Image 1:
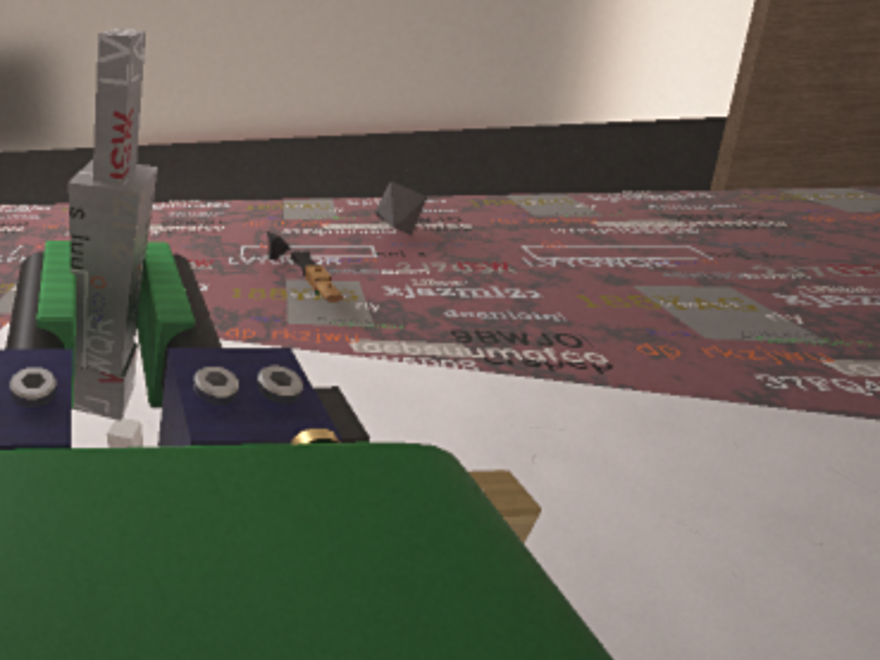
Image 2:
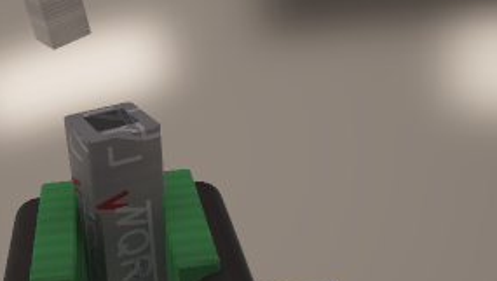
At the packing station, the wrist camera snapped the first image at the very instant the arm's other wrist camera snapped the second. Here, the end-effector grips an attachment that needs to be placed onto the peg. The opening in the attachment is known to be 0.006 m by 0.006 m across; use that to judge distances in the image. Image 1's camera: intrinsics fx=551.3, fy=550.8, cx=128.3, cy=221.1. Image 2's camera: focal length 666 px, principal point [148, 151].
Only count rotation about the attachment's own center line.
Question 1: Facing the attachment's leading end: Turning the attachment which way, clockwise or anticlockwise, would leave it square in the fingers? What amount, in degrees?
Clockwise, 19.3°

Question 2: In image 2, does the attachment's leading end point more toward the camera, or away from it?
Toward

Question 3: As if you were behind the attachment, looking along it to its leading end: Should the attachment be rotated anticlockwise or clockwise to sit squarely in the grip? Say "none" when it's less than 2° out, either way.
Anticlockwise

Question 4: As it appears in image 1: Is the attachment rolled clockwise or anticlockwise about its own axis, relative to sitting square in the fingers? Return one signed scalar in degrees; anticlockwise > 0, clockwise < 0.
-19.3
